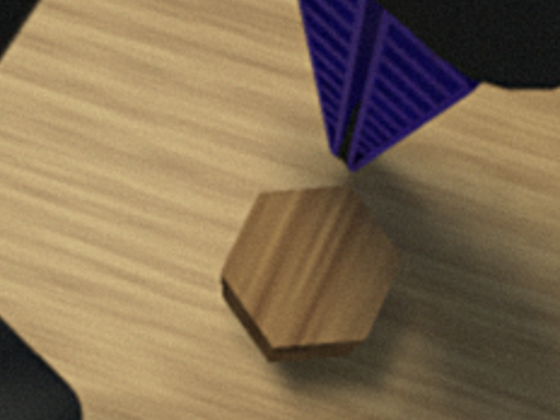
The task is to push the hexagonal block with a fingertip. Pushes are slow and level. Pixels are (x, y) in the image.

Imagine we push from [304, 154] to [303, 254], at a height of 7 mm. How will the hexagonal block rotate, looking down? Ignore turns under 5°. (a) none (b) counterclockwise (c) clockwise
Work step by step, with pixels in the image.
In the image, it goes mostly down.
The center of mass is at [306, 279]. Projected to the push's height, it's at [303, 286].
The push's line passes through the center of mass.
Pushing down, through the center of mass, slides it with almost no turn.
Answer: a
